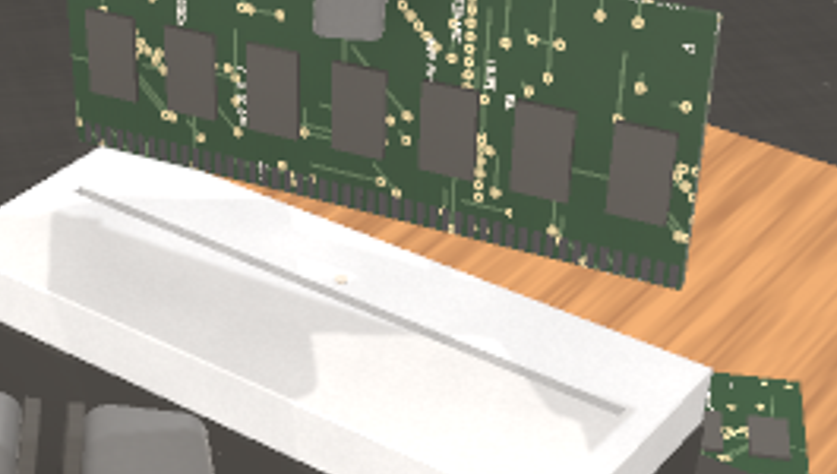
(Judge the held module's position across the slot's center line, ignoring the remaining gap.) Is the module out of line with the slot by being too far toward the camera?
No
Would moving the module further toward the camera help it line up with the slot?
Yes
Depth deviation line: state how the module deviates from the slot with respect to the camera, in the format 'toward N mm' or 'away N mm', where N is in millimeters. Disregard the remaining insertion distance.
away 3.4 mm
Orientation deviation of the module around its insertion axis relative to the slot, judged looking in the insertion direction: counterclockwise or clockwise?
counterclockwise
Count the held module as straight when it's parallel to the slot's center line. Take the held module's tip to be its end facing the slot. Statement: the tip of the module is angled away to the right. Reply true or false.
true
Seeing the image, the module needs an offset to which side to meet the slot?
The left
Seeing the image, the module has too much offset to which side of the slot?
The right
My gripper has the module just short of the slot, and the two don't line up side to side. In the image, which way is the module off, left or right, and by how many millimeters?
Right, 3.9 mm
